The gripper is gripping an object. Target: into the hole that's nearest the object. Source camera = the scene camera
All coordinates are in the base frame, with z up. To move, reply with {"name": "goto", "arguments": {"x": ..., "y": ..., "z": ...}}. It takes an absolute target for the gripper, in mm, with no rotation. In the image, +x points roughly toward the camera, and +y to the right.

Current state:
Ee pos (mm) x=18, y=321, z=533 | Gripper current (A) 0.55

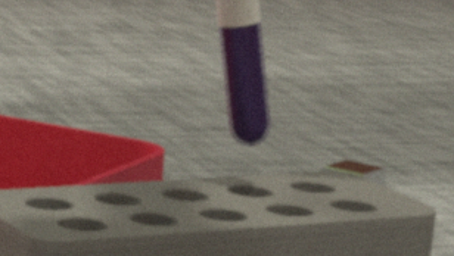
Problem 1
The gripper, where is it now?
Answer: x=18, y=321, z=533
